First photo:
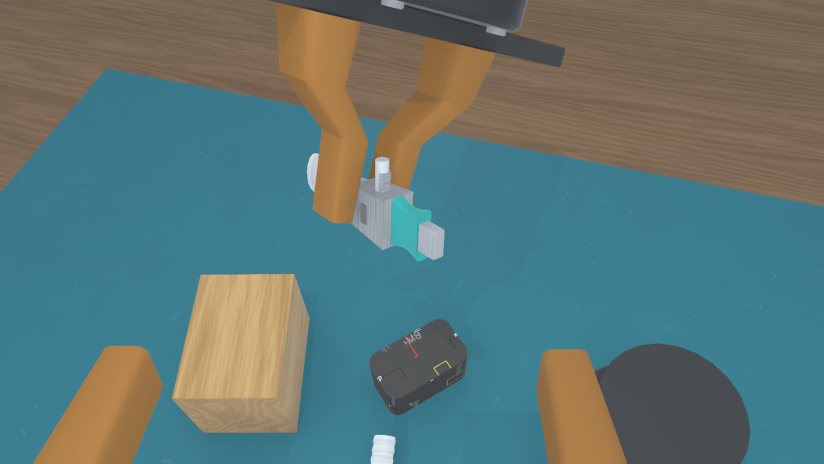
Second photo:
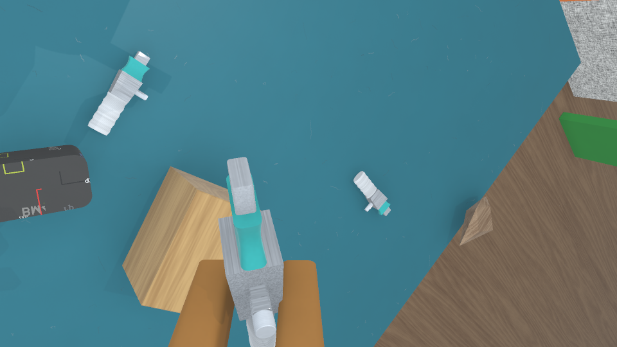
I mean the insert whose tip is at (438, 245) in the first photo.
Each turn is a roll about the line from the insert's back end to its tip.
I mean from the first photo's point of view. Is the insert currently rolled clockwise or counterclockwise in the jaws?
Counterclockwise
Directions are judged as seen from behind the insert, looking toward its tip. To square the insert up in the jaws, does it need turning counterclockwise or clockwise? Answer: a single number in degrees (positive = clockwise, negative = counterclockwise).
-15
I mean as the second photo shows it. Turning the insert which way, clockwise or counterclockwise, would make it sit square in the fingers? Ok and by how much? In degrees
Clockwise, 15°
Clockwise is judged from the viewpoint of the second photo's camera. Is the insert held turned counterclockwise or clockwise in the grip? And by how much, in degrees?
Counterclockwise, 15°
